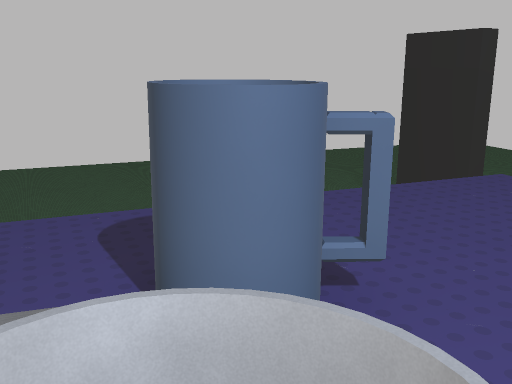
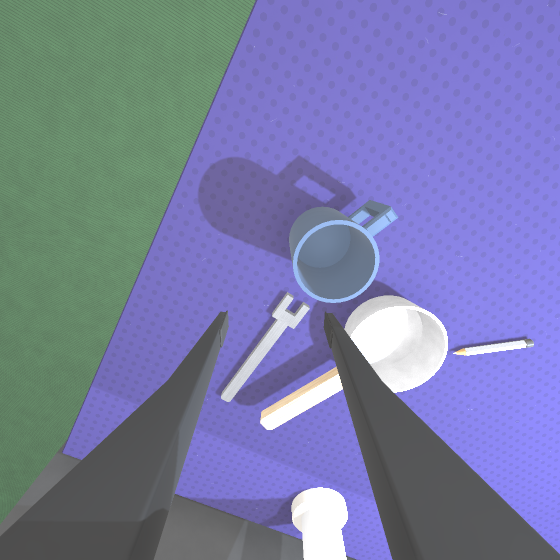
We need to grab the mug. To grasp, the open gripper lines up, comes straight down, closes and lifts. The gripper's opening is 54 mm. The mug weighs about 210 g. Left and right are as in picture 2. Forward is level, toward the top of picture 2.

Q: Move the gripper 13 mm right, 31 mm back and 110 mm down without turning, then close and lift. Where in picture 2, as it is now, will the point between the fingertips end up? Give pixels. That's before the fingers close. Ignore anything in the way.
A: [291, 294]

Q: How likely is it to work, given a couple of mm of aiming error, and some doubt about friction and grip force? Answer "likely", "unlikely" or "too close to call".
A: unlikely
